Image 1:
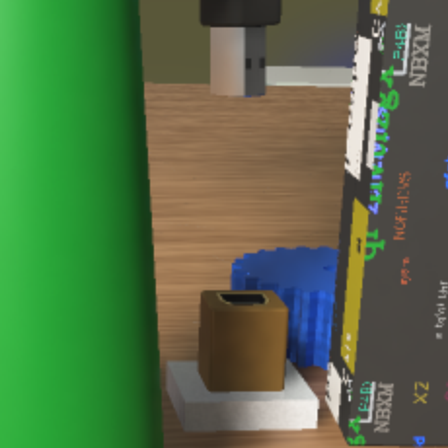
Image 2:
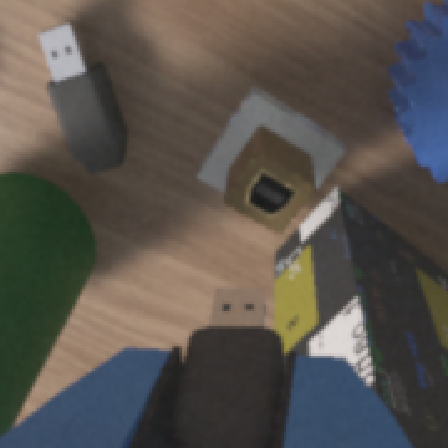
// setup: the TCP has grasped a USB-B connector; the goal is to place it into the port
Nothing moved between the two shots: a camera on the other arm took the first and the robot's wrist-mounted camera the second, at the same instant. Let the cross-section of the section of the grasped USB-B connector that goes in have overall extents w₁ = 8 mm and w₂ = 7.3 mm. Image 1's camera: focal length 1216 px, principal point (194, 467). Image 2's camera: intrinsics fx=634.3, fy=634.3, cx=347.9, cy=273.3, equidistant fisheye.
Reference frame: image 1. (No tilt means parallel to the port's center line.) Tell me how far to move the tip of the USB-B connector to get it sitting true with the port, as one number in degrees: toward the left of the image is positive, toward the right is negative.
2.8°
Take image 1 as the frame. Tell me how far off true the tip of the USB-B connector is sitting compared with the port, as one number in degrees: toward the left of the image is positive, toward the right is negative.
-2.8°
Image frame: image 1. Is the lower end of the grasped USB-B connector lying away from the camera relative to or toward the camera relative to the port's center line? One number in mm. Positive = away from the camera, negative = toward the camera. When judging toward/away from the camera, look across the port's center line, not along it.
-4
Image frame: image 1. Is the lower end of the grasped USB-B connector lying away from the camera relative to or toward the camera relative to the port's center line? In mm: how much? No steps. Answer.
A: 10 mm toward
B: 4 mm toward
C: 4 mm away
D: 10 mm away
B
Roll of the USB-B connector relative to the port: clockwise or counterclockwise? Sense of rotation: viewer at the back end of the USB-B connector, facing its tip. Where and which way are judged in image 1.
counterclockwise
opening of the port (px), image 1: (244, 299)
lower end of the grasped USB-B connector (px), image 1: (240, 95)
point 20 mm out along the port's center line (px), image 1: (249, 196)
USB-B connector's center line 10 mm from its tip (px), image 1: (240, 37)
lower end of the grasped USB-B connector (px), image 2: (241, 305)
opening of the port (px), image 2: (269, 195)
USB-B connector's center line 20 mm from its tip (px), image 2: (232, 387)
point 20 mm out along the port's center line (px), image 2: (268, 243)
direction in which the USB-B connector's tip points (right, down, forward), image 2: [-0.08, -0.52, 0.85]
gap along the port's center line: 39 mm
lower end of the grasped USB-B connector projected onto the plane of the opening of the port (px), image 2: (248, 198)
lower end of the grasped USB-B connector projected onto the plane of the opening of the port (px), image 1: (230, 303)
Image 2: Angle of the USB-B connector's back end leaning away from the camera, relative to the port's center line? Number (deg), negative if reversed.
-2.3
